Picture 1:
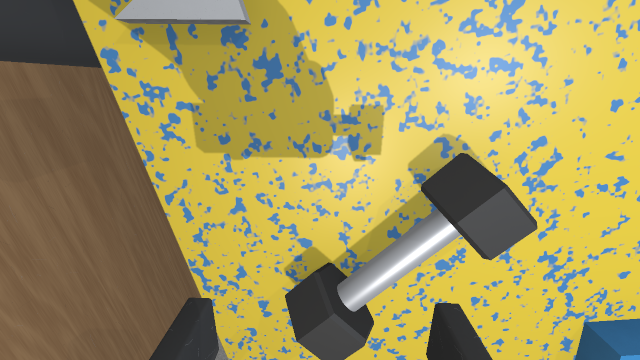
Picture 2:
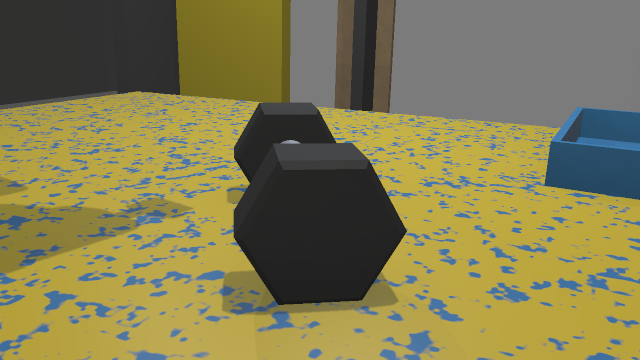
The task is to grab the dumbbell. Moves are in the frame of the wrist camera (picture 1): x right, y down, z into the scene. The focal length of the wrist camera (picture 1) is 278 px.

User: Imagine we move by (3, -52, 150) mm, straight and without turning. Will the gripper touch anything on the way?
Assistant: Yes
